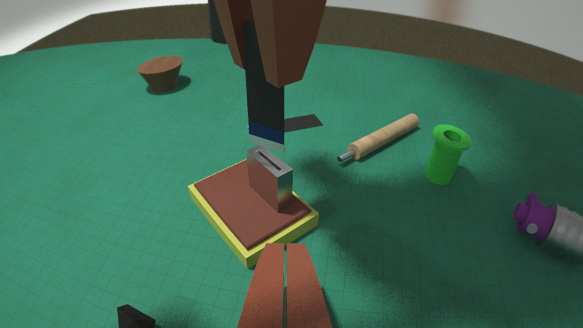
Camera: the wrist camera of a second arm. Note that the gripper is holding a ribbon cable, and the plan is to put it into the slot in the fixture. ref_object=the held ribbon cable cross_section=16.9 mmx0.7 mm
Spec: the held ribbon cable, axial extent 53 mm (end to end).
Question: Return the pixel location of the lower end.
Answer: (266, 146)

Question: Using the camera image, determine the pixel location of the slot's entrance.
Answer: (268, 159)

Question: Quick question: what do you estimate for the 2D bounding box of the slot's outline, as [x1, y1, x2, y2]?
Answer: [256, 149, 281, 170]

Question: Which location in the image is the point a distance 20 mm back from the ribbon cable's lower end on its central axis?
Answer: (265, 105)

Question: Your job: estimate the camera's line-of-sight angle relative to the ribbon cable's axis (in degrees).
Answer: 54.1

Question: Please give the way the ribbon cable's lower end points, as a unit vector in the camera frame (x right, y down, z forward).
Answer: [-0.02, 0.78, 0.63]

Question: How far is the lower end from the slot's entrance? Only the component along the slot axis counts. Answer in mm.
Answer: 11.5 mm

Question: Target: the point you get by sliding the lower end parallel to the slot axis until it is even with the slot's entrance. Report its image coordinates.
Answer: (267, 167)

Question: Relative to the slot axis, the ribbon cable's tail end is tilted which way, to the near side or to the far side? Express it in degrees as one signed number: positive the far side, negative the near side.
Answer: 0.0

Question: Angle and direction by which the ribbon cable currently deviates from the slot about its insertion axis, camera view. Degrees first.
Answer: 23.8° counterclockwise

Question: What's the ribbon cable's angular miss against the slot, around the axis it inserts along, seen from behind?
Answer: 23.8 degrees counterclockwise

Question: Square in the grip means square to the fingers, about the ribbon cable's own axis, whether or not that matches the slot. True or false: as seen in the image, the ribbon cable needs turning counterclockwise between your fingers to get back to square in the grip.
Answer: False

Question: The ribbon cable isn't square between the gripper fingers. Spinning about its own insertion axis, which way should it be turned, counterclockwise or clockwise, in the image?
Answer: clockwise

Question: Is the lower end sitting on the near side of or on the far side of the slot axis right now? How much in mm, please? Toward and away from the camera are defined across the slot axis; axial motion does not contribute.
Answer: 5.5 mm to the near side
